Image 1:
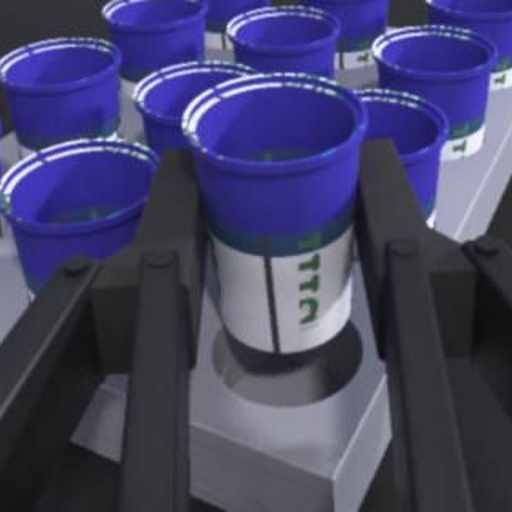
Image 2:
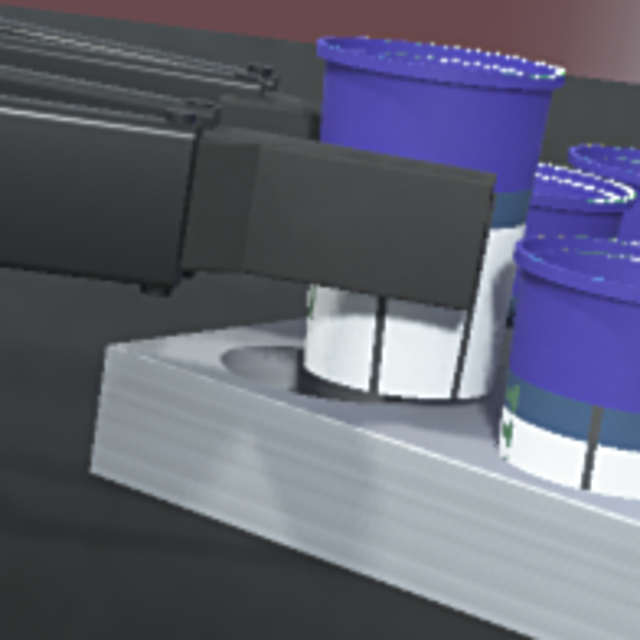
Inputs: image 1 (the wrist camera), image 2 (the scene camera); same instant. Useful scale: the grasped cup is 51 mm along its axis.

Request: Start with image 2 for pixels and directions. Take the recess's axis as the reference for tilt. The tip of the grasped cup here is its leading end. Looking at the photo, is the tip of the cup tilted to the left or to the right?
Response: To the right.
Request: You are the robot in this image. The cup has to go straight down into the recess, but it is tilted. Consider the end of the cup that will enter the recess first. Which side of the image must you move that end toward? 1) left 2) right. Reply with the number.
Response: 1
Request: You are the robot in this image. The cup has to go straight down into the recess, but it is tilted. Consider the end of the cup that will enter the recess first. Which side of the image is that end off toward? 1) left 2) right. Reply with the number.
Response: 2
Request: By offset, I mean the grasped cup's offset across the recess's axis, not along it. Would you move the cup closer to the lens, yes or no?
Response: No
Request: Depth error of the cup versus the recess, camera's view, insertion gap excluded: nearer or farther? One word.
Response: nearer
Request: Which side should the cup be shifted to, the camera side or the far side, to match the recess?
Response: The far side, 1.1 mm.
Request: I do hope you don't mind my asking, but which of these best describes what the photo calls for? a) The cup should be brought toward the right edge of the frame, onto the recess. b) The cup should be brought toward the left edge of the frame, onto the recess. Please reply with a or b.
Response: b
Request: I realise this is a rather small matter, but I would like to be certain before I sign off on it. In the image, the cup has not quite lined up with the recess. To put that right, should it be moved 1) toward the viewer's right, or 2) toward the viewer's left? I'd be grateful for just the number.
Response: 2
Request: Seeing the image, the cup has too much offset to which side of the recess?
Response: The right
